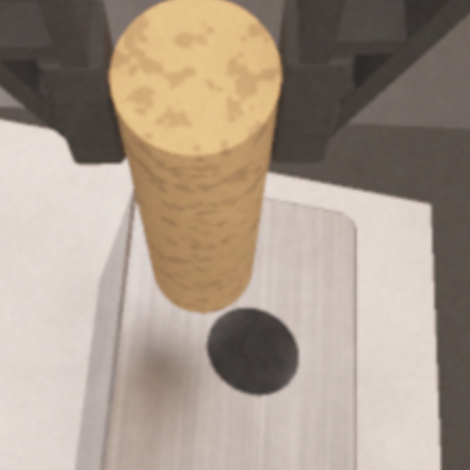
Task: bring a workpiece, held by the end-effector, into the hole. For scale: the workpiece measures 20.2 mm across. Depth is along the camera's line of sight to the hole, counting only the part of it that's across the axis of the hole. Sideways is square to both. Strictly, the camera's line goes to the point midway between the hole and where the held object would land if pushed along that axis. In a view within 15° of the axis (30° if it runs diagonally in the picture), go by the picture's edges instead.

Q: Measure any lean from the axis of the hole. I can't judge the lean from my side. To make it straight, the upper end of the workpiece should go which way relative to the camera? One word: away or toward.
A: away
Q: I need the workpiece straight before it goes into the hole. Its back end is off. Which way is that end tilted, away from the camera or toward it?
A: Toward the camera.
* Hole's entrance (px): x=253, y=350
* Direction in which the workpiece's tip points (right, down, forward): [0.06, 0.26, 0.96]
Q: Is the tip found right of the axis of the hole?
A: No
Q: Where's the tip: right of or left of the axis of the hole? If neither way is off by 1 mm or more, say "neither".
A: Left
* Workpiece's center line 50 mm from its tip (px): x=199, y=190
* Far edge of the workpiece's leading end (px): x=226, y=221
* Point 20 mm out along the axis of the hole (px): x=281, y=310
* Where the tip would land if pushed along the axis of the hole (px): x=179, y=308
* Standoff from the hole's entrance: 20.4 mm
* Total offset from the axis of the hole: 18.1 mm
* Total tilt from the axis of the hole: 21°
